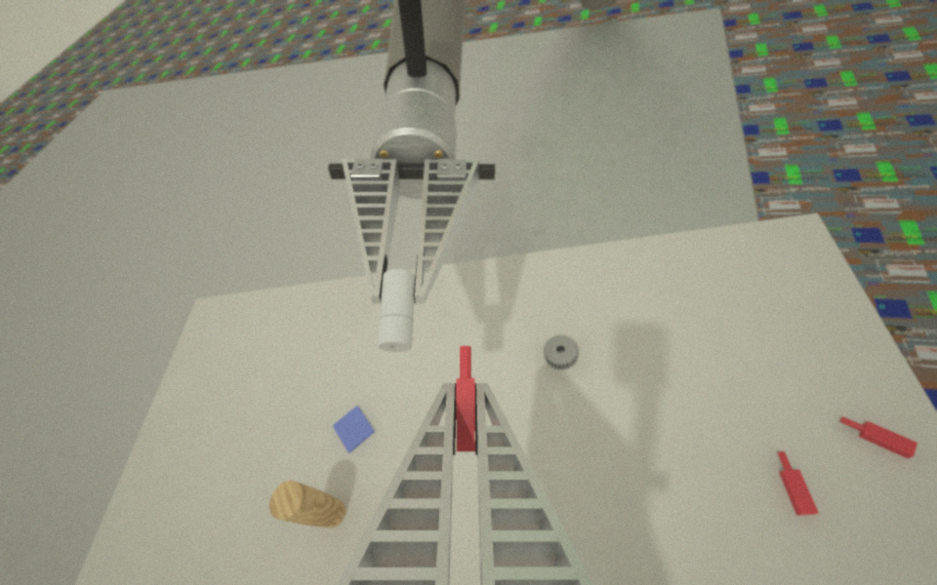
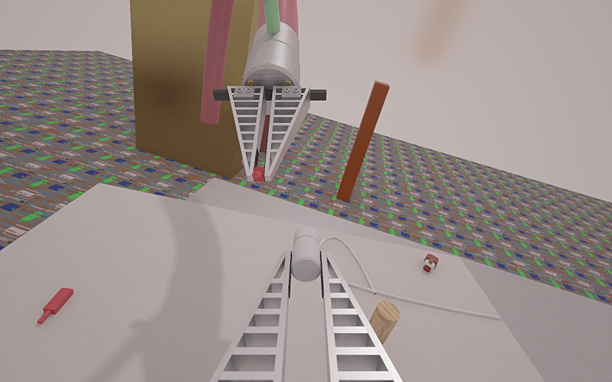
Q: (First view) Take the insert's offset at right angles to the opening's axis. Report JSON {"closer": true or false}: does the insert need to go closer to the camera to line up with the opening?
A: {"closer": false}
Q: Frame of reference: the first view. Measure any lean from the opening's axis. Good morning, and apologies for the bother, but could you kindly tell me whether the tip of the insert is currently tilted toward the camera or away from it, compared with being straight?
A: Toward
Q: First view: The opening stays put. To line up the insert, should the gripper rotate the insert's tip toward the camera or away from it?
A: Rotate the tip 13° away from the camera.
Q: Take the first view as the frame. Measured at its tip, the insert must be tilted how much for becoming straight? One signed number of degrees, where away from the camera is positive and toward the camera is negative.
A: +13°
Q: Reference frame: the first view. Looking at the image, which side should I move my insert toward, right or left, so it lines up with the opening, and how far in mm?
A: Left, 30.0 mm
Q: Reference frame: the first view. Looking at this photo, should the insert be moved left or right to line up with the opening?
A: It should be moved left.
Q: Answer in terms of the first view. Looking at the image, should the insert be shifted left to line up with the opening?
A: Yes
